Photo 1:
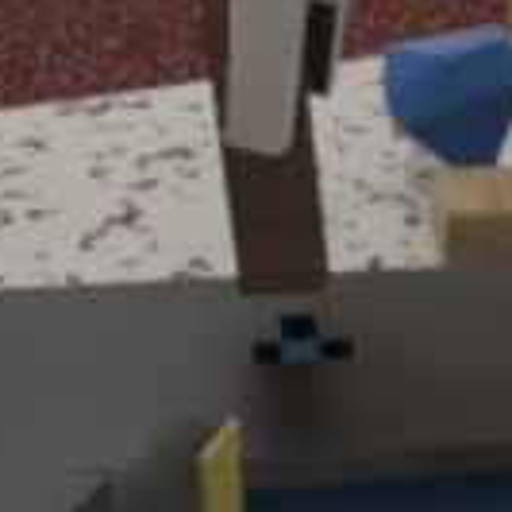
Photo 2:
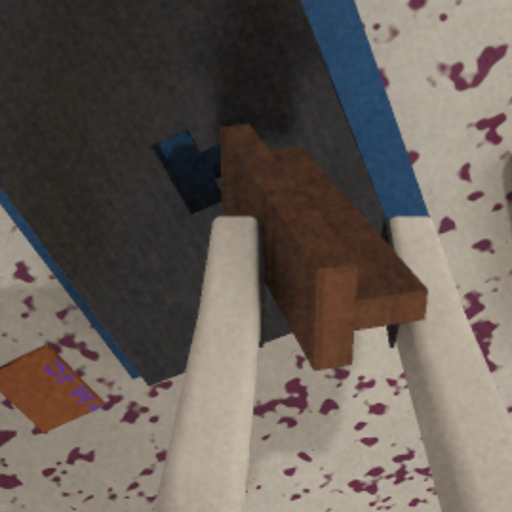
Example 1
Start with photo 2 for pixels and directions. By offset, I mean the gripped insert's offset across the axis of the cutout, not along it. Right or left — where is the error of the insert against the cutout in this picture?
Right
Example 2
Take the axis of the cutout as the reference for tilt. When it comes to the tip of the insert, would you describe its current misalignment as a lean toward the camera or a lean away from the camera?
Away
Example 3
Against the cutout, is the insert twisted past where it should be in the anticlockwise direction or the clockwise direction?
clockwise
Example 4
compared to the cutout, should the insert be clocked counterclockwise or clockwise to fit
counterclockwise
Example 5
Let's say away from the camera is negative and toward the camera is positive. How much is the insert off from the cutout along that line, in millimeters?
+3 mm
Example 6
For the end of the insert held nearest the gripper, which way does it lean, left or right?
right
